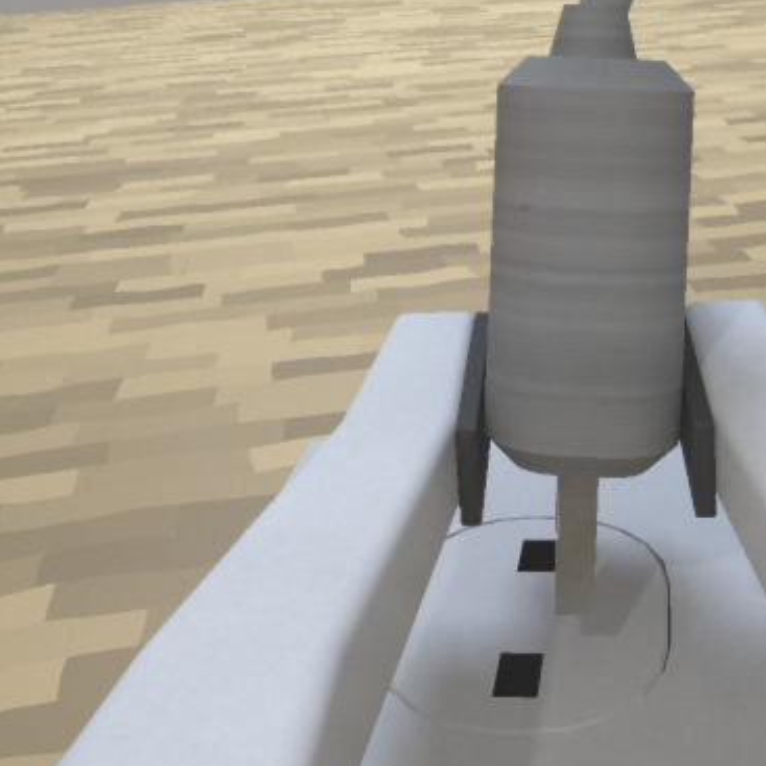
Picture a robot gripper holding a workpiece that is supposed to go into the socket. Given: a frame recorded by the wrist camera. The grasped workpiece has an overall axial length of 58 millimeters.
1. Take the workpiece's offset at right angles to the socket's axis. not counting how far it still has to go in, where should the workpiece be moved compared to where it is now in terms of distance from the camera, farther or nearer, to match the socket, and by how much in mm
nearer, 2.8 mm

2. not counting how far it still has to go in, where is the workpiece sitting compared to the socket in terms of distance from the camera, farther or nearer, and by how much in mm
farther, 2.8 mm

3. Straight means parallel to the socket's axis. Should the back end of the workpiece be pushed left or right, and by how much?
Left, 5.4°

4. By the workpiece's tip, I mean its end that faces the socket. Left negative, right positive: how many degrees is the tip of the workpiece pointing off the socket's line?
-5.4°

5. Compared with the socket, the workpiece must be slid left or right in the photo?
Left

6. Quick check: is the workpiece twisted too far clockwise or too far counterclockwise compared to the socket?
counterclockwise

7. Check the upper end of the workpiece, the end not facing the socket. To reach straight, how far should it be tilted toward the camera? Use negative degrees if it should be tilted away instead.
9.9°

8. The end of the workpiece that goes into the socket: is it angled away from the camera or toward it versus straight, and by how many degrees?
Toward the camera, 9.9°
